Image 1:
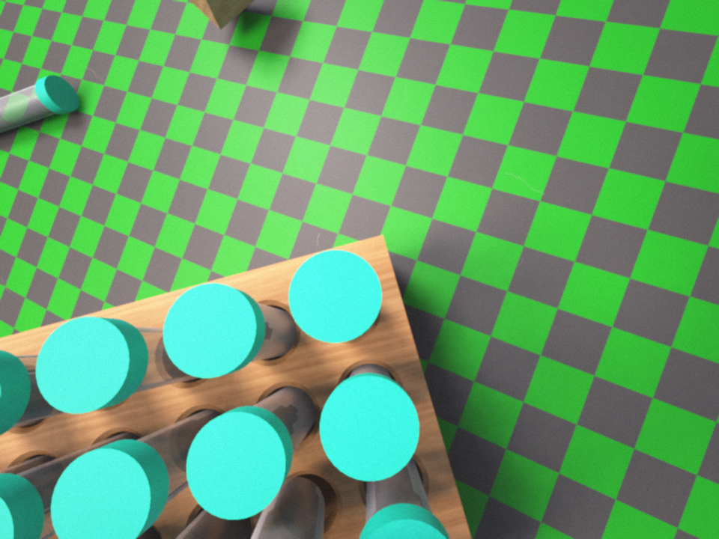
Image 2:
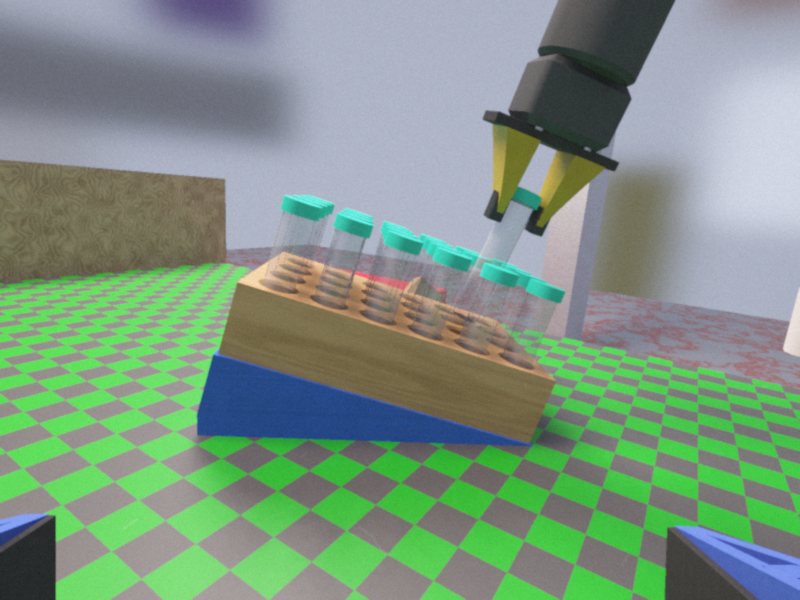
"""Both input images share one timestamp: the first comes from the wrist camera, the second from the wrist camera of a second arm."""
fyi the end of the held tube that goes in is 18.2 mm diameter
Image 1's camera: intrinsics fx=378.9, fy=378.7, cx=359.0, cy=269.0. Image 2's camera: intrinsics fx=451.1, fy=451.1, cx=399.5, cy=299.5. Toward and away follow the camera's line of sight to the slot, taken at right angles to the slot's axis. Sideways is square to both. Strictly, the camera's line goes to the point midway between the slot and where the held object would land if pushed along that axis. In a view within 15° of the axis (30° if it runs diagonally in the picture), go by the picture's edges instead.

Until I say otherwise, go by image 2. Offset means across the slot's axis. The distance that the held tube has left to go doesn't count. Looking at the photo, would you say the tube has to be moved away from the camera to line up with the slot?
No
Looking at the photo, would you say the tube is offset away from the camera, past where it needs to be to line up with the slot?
Yes
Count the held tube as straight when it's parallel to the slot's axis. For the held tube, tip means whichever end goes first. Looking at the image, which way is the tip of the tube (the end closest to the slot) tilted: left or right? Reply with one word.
left
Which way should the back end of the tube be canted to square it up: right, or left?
It should be canted left.
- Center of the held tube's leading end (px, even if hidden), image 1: (295, 507)
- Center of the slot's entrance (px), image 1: (307, 508)
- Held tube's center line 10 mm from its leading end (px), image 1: (292, 522)
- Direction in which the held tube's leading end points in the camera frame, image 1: [-0.06, 0.18, 0.98]
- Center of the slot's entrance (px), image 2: (461, 332)
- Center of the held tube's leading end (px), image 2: (464, 317)
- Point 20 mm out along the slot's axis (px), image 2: (472, 305)
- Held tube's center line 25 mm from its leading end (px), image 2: (480, 284)
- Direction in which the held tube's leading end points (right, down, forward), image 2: [-0.41, 0.89, 0.20]
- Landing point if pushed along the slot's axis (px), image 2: (459, 329)
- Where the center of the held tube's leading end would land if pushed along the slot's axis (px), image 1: (301, 494)
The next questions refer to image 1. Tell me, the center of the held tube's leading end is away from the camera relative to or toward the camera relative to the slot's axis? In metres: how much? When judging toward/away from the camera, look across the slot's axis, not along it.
0.0030 m toward
